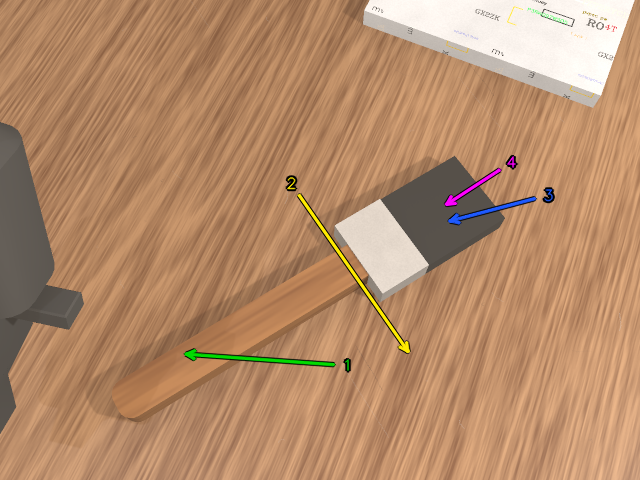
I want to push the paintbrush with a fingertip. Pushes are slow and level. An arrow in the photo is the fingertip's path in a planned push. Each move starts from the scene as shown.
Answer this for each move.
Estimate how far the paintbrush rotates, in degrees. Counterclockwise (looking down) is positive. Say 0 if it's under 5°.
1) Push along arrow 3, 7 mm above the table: 0
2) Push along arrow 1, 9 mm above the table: -13
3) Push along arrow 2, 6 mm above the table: -28
